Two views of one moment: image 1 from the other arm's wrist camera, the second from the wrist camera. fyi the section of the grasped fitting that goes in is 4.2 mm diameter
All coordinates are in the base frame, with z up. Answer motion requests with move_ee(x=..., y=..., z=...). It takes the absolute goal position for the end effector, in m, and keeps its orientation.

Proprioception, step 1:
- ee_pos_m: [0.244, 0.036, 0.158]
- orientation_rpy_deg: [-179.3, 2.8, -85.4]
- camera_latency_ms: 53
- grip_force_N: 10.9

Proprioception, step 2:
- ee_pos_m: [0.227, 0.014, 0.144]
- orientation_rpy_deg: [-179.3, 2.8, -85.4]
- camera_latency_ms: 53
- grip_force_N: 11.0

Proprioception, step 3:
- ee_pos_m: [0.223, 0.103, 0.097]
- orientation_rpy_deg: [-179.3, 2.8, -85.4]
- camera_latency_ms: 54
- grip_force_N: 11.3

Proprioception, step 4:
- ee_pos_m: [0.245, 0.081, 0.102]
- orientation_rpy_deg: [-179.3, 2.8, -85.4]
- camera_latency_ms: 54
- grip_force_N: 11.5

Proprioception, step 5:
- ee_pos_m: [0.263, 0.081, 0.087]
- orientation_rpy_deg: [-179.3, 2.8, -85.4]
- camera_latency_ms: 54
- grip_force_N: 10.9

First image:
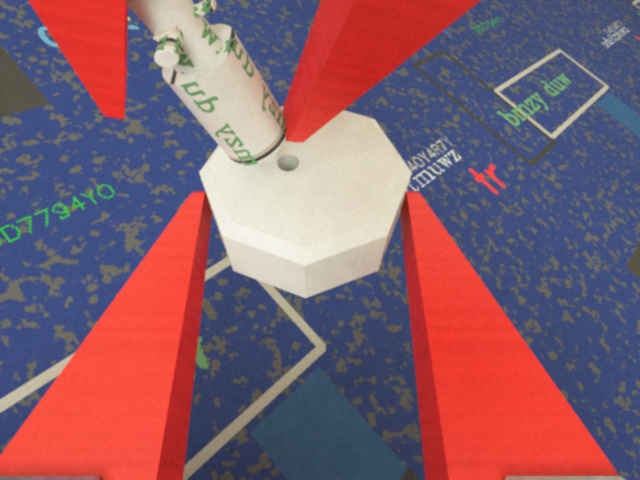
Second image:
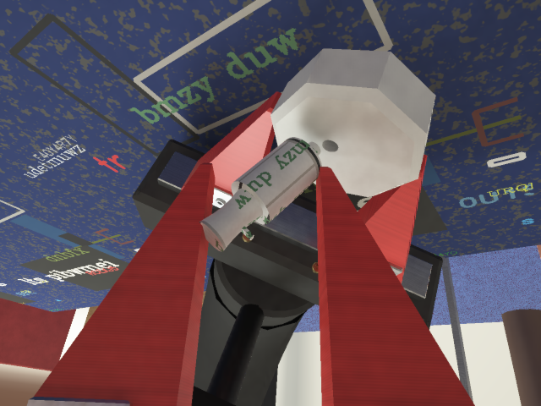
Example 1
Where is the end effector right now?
[0.263, 0.081, 0.087]
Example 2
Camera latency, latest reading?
54 ms
